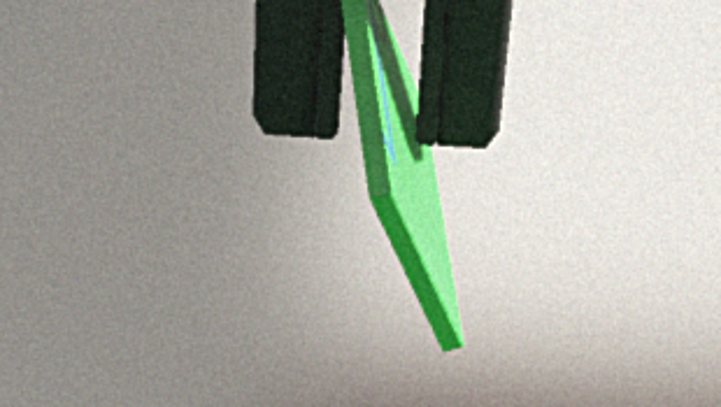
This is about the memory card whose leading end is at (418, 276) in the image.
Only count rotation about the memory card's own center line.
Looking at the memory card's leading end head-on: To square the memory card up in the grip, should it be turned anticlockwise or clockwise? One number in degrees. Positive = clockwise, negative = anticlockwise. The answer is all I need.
19
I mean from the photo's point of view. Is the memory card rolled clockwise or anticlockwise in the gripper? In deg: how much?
19 degrees anticlockwise
